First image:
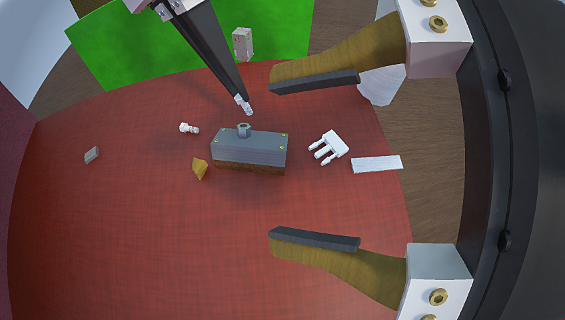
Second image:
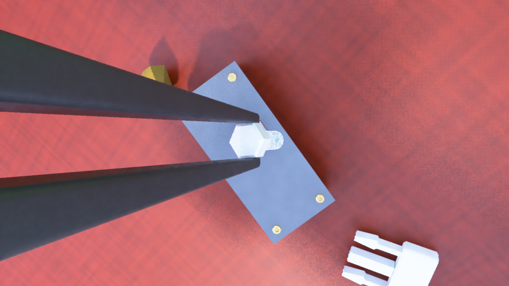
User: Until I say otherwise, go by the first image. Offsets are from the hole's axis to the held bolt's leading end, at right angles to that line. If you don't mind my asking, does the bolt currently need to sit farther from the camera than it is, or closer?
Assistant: closer
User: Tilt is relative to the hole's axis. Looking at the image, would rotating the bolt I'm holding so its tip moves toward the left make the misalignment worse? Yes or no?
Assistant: No
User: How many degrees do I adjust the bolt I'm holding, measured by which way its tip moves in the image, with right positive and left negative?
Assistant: -24.2°
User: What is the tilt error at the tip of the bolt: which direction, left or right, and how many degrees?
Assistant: Right, 24.2°
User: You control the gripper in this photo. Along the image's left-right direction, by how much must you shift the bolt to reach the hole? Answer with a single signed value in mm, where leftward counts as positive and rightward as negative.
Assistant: +7.4 mm
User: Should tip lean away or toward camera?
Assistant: toward
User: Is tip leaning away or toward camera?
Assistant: away
